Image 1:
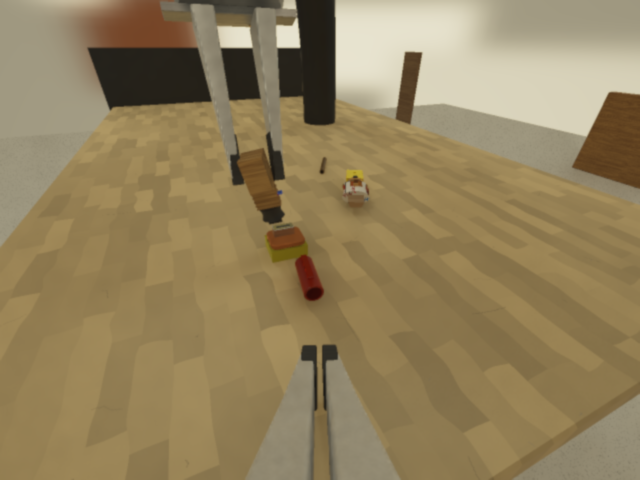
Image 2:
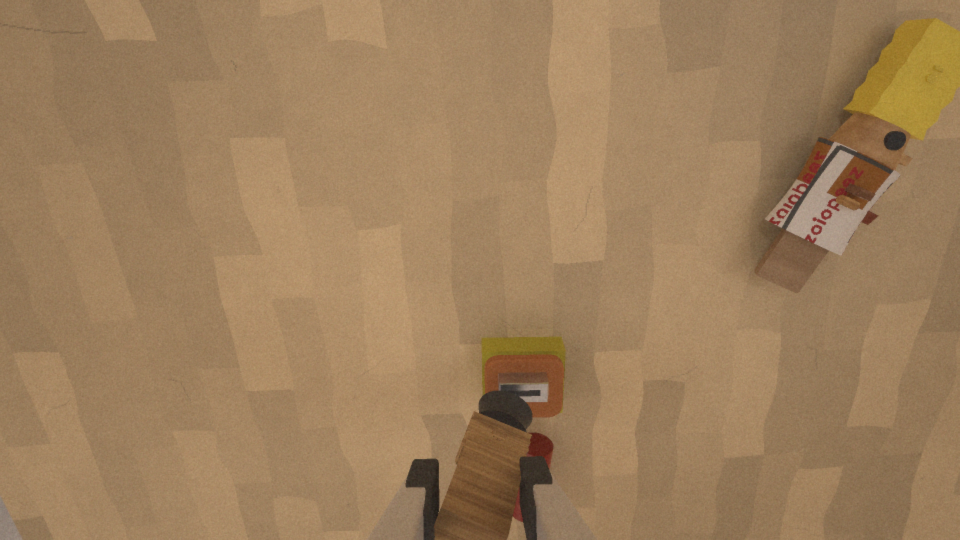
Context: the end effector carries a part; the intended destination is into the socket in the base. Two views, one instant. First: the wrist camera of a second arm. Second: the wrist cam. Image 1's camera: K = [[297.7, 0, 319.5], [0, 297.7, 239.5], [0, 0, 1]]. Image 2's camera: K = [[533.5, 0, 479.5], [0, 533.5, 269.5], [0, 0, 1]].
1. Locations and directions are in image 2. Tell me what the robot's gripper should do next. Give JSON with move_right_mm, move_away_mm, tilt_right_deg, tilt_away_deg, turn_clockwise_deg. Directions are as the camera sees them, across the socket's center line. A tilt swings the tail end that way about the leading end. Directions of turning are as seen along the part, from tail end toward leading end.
{"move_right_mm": 6.3, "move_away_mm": 0.8, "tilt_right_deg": 13, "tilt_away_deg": 1, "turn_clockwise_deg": -18}
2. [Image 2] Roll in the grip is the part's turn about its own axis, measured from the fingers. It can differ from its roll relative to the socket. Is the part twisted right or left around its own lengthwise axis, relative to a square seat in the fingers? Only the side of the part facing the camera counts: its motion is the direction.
right
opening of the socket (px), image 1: (282, 226)
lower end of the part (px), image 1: (275, 222)
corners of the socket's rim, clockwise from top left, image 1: (275, 226), (289, 224), (290, 225), (276, 228)
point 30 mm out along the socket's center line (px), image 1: (280, 196)
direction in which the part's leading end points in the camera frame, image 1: [0.21, 0.76, 0.61]
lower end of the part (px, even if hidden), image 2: (508, 400)
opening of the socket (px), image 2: (523, 393)
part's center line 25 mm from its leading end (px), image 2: (495, 443)
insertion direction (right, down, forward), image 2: [0.00, -0.37, 0.93]
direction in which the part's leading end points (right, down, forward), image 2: [0.23, -0.37, 0.90]
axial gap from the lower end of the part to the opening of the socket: 4.9 mm
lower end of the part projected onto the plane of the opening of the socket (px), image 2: (507, 393)
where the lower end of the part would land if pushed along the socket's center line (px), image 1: (276, 227)
